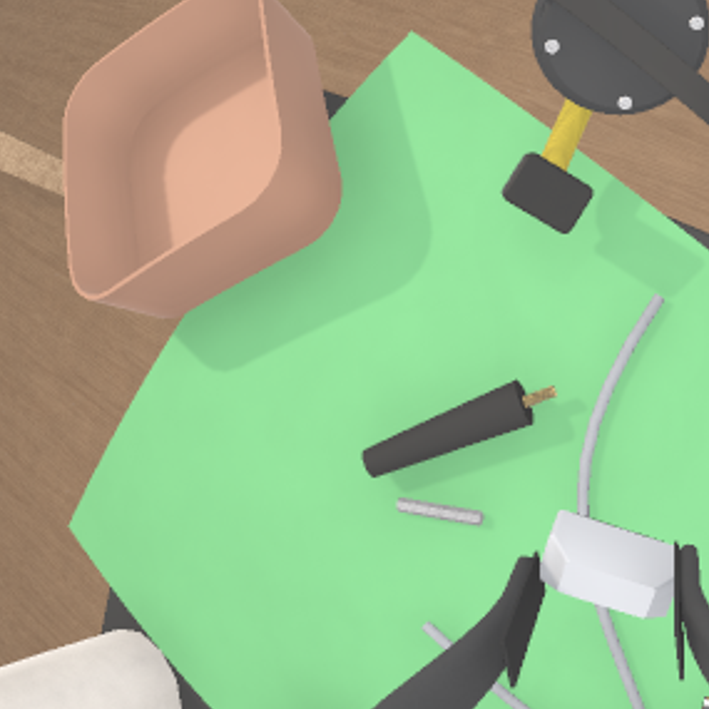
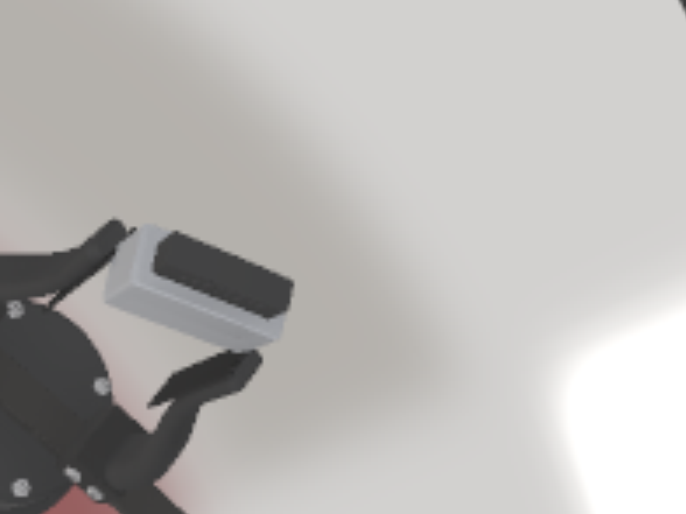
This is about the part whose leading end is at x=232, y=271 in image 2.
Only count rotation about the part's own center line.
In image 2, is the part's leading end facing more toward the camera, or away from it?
Toward

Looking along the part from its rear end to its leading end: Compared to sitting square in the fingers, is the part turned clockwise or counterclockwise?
Clockwise

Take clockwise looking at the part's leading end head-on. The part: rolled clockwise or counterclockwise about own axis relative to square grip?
Counterclockwise
